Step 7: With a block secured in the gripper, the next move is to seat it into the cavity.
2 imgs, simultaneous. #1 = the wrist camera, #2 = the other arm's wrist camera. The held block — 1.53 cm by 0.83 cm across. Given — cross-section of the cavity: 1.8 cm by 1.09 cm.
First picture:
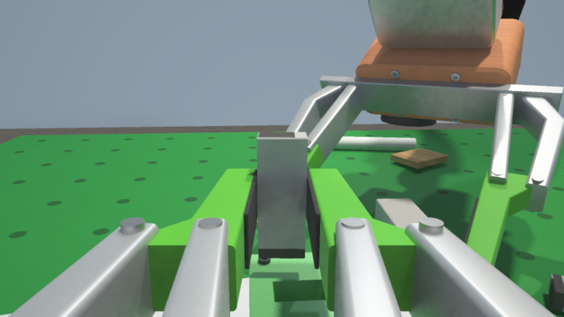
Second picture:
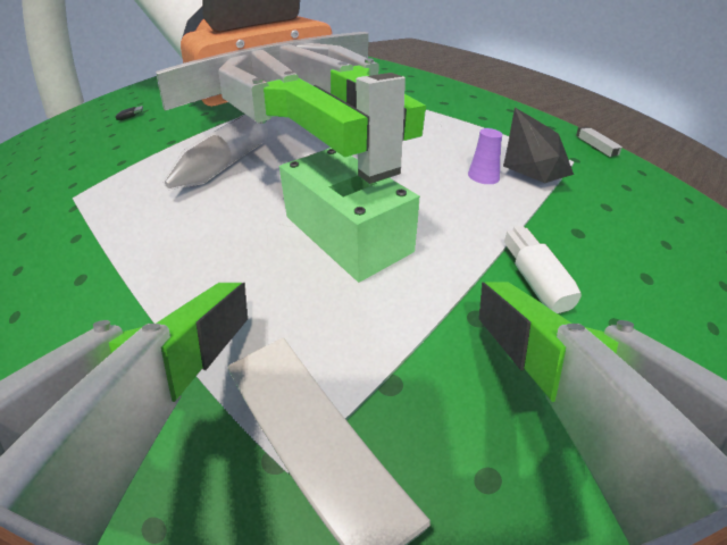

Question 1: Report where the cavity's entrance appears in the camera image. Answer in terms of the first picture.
[301, 290]
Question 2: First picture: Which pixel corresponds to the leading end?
[281, 252]
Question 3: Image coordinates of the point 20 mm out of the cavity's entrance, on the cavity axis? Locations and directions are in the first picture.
[302, 233]
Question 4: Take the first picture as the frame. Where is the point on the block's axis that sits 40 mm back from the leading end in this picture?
[282, 137]
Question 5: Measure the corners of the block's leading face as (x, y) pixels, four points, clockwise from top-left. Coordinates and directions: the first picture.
[260, 247], [302, 247], [303, 258], [259, 258]
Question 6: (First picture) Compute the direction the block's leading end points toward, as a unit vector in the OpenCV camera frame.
[-0.01, 0.96, 0.28]
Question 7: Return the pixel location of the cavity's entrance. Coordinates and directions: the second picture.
[352, 185]
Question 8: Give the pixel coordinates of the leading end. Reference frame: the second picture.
[379, 175]
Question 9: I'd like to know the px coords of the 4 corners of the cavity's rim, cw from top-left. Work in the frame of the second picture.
[328, 186], [361, 173], [377, 183], [343, 197]
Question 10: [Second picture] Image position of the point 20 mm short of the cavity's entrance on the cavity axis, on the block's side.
[351, 142]
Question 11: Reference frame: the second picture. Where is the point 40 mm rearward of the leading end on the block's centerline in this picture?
[380, 79]
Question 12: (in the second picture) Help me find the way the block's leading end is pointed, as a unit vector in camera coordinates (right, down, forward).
[0.01, 0.73, 0.69]
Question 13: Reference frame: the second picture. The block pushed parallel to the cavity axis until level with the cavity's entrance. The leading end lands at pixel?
[379, 191]
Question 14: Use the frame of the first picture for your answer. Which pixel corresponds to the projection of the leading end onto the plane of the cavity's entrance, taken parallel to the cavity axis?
[281, 272]
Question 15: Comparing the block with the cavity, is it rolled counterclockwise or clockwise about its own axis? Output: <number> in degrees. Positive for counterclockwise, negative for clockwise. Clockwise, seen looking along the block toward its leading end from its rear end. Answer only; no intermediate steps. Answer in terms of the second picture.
-5
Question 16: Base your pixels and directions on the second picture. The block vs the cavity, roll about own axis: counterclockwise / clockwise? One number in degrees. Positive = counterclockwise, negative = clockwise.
-5
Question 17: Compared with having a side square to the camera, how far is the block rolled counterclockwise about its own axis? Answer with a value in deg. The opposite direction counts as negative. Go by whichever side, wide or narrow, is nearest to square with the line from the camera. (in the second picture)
35
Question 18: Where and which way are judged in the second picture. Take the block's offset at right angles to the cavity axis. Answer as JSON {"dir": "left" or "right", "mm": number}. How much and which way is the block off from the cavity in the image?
{"dir": "right", "mm": 11}
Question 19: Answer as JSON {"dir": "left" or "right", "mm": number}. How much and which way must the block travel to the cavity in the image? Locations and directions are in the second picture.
{"dir": "left", "mm": 11}
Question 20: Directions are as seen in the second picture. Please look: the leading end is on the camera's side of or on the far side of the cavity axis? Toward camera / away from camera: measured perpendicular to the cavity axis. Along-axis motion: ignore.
camera's side
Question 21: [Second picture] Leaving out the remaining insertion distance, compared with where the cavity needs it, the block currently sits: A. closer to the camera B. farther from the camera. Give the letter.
A
